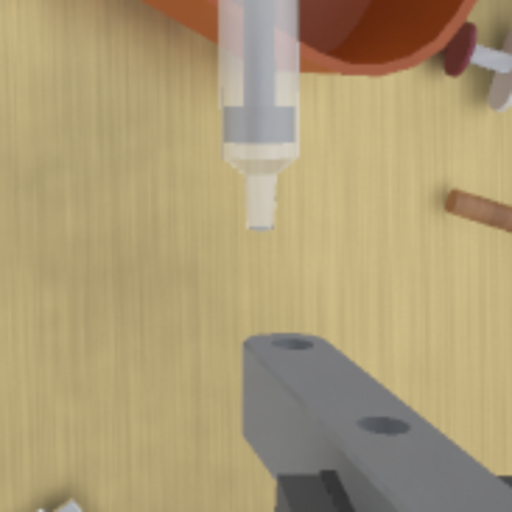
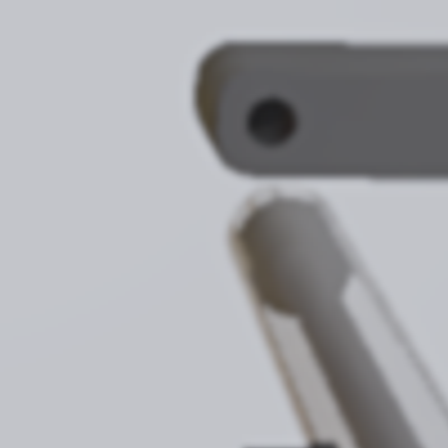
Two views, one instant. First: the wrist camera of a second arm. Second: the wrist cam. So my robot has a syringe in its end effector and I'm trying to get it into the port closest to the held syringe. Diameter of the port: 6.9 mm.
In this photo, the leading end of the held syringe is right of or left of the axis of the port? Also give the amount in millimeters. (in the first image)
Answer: 6 mm left

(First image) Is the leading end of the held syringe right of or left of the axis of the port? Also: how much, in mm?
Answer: 6 mm left

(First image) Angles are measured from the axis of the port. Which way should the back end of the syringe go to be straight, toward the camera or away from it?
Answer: Toward the camera, by 2°.

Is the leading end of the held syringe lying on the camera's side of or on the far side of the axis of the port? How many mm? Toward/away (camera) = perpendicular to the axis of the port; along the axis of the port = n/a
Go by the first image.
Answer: 3 mm to the far side
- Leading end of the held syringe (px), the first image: (260, 228)
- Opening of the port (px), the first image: (292, 344)
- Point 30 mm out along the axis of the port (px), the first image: (294, 165)
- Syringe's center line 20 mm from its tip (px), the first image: (259, 110)
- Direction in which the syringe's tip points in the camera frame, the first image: [0.01, 1.00, 0.02]
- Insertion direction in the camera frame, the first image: [0.00, 1.00, 0.05]
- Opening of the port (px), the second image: (271, 122)
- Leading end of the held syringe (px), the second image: (265, 202)
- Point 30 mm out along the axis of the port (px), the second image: (325, 198)
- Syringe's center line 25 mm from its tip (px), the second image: (305, 281)
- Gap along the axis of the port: 19 mm
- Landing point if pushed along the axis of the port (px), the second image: (236, 154)
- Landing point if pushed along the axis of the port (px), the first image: (259, 337)

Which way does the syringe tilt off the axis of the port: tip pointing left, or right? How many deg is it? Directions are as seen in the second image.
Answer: 2° right

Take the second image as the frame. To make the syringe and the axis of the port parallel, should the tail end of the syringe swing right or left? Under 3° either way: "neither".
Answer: neither
